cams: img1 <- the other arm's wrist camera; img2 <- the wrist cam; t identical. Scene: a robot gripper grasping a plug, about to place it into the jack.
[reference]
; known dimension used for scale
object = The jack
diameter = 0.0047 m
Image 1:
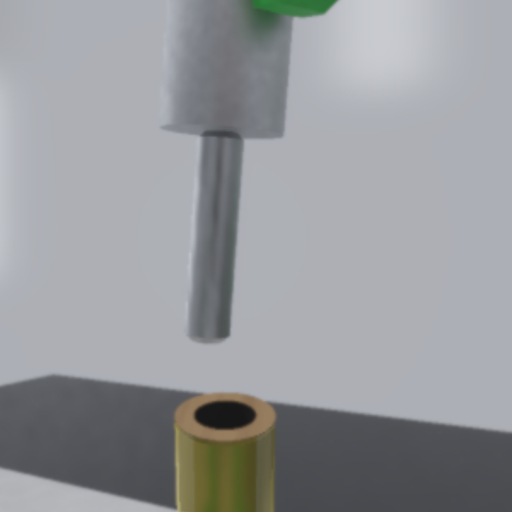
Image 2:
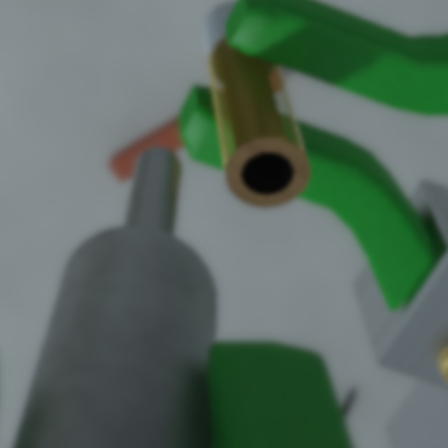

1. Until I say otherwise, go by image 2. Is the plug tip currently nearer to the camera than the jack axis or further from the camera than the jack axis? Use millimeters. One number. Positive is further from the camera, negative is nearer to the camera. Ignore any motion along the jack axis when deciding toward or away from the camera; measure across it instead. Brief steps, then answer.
Image 2: tip at [159, 164], jack at [267, 173]
Image 1: tip at [206, 340], jack at [225, 415]
Let g be the gap along the axis, d the offset away from image 2's camera, and s the offset to the right in image 2
s ≈ -9.1 mm
In image 2 it looks -2.3 mm out along the axis: 0.61 g + 0.79 d + 0.07 s = -2.3
In image 1 it looks 6.3 mm out along the axis: 0.89 g - 0.24 d - 0.39 s = 6.3
Solving: g = 2.1 mm, d = -3.7 mm
Answer: -3.7
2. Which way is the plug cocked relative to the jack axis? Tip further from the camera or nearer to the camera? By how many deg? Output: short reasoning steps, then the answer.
Tip at [159, 164]
20 mm back along its center line: [135, 314]
If it were straight, that would be at [170, 349]
The difference has a component of 34.7 px nearer to the camera
At about 11.78 px/mm, that's 34.7 / 11.78 = 2.9 mm
Its back end leans asin(2.9 / 20) = 8° that way, so its tip points further from the camera
Answer: further, 8 degrees
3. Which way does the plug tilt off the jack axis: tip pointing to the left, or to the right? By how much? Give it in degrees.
right, 5 degrees
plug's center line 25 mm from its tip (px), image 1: [227, 49]
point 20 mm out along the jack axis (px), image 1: [223, 140]
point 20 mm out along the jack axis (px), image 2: [307, 354]
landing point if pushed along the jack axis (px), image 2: [158, 150]
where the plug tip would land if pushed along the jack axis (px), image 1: [207, 362]
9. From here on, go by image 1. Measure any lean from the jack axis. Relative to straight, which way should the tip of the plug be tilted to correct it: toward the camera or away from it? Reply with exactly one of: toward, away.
away
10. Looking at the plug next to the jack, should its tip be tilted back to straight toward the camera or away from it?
Its tip should be tilted back away from the camera.
